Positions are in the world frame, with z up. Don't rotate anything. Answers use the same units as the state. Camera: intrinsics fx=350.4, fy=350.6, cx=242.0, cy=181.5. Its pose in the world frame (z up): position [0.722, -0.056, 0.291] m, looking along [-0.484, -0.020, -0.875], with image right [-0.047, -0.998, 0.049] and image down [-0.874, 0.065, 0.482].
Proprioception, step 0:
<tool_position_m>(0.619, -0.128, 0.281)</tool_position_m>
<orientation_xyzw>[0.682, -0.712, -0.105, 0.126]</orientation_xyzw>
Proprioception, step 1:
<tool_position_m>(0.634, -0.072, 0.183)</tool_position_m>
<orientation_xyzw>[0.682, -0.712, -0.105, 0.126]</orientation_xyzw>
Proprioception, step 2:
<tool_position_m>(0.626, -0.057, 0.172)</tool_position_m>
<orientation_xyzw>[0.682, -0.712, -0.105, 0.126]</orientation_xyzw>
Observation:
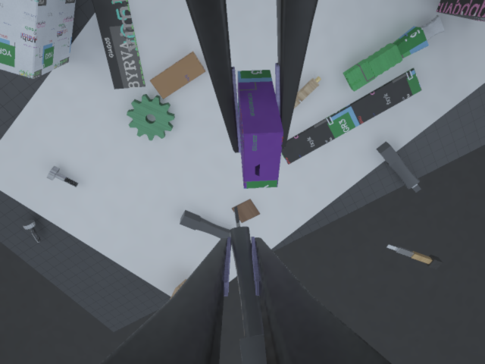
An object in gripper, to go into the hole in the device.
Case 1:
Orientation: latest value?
[0.682, -0.712, -0.105, 0.126]
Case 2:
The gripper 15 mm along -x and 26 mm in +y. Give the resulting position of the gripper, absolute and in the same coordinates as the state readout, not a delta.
(0.611, -0.031, 0.172)
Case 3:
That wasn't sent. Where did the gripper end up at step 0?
(0.619, -0.128, 0.281)
